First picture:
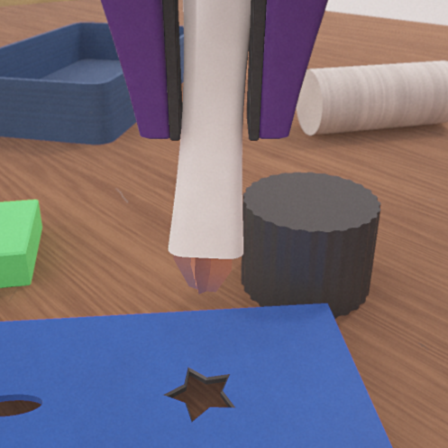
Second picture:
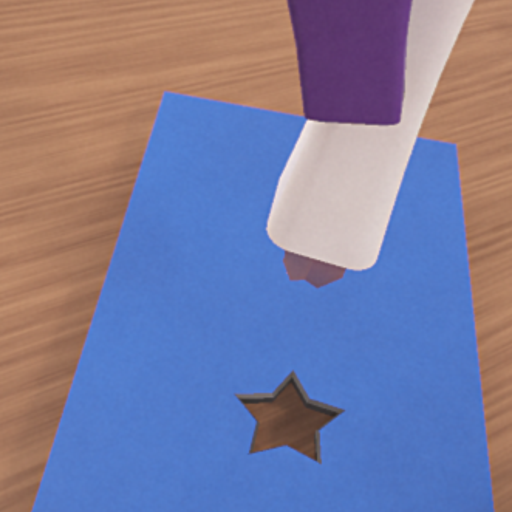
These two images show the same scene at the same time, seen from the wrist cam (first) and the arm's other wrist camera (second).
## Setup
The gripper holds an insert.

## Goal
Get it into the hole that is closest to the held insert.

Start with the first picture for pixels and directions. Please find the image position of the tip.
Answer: (203, 287)
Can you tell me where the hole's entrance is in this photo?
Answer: (201, 392)
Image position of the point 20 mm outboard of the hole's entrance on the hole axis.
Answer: (200, 309)
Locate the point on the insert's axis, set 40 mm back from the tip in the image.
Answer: (215, 52)
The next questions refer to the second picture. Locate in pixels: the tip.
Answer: (306, 270)
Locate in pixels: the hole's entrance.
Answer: (288, 417)
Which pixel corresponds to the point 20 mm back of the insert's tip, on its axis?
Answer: (358, 136)
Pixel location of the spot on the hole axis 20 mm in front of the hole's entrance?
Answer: (317, 311)
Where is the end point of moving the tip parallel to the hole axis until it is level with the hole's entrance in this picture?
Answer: (270, 417)
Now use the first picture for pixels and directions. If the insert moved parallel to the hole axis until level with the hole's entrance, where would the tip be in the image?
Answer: (204, 401)
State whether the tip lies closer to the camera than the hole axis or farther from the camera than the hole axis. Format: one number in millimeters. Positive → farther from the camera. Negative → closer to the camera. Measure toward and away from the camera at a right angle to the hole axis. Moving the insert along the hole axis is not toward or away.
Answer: -2.3
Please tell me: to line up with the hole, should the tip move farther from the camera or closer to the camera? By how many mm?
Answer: Farther, 2.3 mm
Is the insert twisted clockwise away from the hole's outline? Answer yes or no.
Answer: Yes
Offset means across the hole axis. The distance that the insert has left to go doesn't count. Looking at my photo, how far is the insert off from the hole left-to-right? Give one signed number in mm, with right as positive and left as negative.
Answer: +0.6 mm
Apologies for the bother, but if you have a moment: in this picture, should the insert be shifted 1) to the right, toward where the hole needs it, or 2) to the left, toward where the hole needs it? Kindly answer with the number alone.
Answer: 2
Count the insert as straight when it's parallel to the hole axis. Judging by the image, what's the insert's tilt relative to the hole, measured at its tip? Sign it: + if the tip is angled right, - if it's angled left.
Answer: -3.1°
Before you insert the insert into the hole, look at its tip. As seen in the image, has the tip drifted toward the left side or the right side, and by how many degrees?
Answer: The left side, 3.1 degrees
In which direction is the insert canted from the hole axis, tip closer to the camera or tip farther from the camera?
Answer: Closer
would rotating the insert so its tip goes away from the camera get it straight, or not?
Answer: yes
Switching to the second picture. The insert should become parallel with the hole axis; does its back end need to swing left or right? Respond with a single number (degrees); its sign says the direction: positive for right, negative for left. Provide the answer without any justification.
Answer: -5.1
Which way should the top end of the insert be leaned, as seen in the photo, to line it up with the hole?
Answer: Left
